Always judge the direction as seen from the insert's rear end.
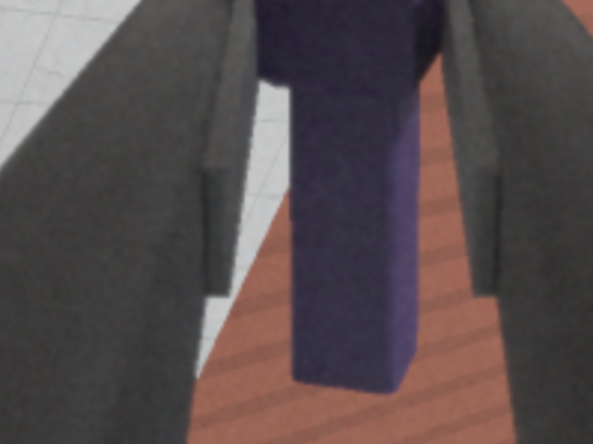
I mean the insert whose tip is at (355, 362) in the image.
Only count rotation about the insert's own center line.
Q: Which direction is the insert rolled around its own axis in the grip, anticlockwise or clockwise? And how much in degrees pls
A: clockwise, 16°
